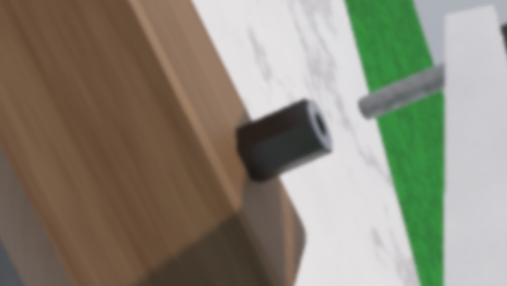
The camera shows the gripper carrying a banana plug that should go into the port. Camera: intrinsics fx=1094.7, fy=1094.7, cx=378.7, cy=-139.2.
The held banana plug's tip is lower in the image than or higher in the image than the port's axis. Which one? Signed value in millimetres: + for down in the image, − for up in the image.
0.6
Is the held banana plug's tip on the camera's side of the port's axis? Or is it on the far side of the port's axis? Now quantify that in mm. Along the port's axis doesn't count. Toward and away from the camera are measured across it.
camera's side, 0.5 mm
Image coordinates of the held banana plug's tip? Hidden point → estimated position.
(360,110)
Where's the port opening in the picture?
(320,124)
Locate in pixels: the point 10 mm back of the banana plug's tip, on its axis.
(415,87)
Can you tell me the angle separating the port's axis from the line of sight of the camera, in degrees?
76 degrees
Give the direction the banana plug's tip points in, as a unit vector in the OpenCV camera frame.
[-0.91, 0.41, 0.10]
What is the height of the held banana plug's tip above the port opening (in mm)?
7.4 mm
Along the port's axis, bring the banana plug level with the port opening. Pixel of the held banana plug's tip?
(321,127)
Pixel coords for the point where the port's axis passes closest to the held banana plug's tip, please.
(360,107)
